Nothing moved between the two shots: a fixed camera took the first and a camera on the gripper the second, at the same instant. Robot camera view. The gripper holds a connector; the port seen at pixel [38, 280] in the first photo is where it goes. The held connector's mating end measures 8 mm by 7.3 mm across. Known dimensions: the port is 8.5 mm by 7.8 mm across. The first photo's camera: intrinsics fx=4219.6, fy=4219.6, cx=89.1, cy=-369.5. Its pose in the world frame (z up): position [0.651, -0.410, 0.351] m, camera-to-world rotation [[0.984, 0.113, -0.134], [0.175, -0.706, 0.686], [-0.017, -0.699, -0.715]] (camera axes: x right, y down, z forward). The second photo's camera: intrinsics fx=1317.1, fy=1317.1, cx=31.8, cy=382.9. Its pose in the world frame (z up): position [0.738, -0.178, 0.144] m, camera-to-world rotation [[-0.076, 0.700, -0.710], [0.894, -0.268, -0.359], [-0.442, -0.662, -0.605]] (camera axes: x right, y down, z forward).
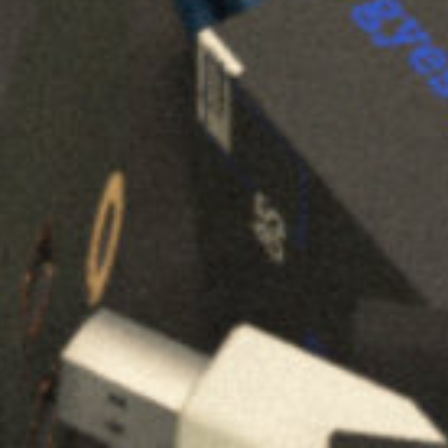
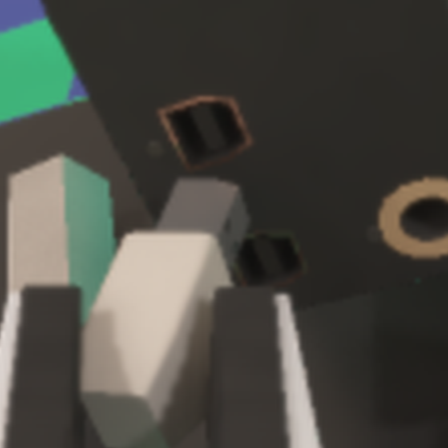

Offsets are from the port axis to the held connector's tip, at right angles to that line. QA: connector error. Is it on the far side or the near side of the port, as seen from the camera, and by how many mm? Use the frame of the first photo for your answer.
Far side, 5.4 mm
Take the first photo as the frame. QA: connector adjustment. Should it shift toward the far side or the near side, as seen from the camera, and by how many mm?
Near side, 5.4 mm
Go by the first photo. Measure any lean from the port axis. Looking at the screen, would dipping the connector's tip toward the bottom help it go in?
Yes
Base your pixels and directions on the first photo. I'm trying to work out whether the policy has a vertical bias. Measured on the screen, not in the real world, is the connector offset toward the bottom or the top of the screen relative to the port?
Bottom
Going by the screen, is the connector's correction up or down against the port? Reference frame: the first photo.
The correction is up on the screen.
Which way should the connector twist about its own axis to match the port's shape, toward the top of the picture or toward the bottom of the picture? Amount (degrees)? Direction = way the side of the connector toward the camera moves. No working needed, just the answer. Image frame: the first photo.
Down, 7°
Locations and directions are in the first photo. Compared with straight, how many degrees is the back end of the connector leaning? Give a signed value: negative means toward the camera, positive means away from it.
-7°
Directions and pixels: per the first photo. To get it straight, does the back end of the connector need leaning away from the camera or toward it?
Away from the camera
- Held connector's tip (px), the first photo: (77, 357)
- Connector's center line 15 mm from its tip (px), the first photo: (234, 431)
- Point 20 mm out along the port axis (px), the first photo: (271, 330)
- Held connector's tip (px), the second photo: (215, 202)
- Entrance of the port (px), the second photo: (207, 131)
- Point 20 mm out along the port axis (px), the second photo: (195, 241)
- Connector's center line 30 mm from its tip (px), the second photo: (136, 394)
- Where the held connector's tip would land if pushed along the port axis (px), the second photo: (217, 183)
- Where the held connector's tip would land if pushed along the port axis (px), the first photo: (35, 348)
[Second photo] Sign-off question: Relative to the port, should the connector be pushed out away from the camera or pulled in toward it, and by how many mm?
In toward the camera, 7.5 mm
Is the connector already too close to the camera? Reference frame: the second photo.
No
